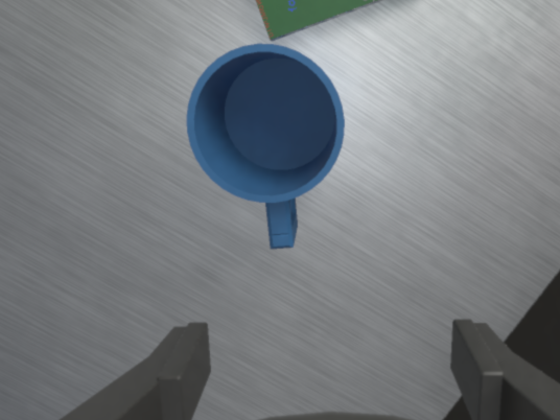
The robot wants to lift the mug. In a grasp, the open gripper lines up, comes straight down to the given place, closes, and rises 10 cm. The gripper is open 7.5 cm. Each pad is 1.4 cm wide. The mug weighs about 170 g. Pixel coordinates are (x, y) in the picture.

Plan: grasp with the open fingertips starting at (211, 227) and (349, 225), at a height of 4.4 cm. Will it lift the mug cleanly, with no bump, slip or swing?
Yes.
